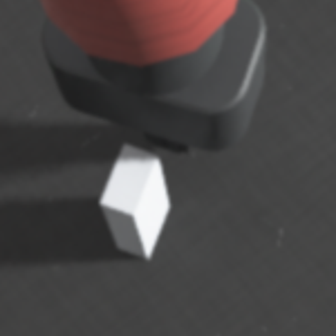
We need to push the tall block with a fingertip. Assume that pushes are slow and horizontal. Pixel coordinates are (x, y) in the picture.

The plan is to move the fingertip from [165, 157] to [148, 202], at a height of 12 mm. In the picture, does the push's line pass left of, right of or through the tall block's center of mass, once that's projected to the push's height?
Through it

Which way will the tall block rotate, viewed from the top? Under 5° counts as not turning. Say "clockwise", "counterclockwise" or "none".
none
